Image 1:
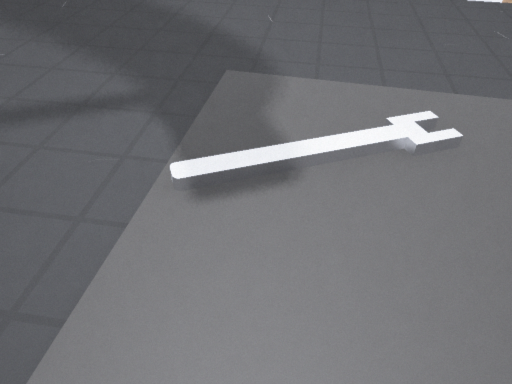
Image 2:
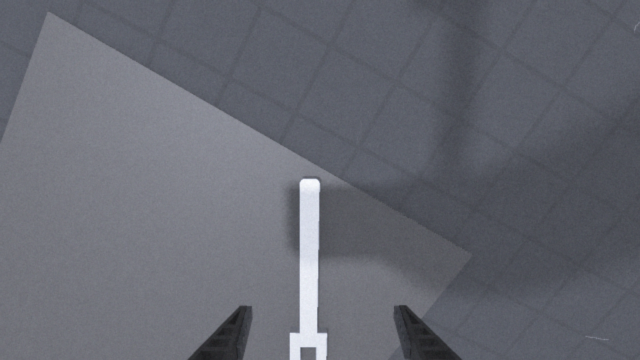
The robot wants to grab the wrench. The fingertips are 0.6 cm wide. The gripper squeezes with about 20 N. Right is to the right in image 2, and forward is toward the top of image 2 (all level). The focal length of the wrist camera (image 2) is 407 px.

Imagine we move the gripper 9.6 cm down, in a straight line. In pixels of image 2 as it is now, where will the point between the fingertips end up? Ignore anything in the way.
[321, 216]

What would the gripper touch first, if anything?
Nothing
